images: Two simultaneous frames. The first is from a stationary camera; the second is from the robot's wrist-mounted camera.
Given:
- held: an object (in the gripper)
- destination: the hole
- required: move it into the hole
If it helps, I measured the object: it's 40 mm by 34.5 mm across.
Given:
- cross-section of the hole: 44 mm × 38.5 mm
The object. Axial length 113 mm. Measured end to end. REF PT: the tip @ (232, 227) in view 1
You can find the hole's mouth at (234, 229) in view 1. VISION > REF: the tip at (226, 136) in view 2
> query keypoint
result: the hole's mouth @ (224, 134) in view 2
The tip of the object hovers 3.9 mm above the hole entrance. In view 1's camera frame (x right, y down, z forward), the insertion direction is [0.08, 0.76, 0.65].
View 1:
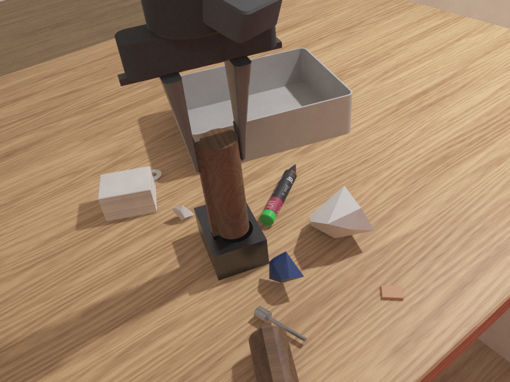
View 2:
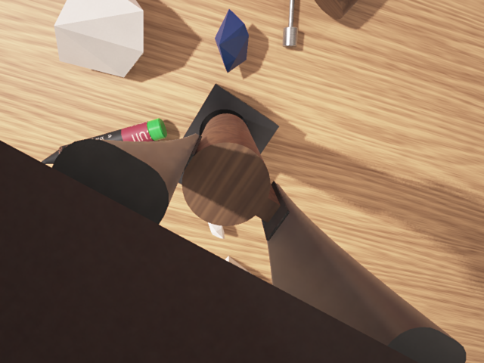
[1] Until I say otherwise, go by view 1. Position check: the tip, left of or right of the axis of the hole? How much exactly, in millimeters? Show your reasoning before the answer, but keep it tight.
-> Tip at (232, 227), hole at (234, 229)
Gap along the axis ≈ 3.9 mm
Pushed straight in, it lands at (233, 229)
Its miss has a component of 1.6 px left
Scale that way ≈ 0.95 px/mm
Offset = 1.6 / 0.95 = 1.7 mm
So: 1.7 mm left
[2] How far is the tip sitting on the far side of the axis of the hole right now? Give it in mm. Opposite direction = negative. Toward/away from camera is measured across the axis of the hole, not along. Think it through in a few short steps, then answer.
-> Tip at (232, 227), hole at (234, 229)
Gap along the axis ≈ 3.9 mm
Pushed straight in, it lands at (233, 229)
Its miss has a component of 0.3 px toward the camera
Scale that way ≈ 0.66 px/mm
Offset = 0.3 / 0.66 = 0.5 mm
So: -0.5
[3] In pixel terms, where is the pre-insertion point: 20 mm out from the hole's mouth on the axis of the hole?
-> (232, 215)
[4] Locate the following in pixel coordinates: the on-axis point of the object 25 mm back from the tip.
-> (230, 209)
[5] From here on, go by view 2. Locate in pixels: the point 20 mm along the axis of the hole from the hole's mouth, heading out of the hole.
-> (224, 139)
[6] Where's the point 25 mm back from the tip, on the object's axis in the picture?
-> (226, 143)
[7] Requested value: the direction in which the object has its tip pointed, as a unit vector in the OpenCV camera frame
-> [-0.05, -0.29, 0.96]
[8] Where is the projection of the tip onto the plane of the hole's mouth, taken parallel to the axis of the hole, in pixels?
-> (226, 136)
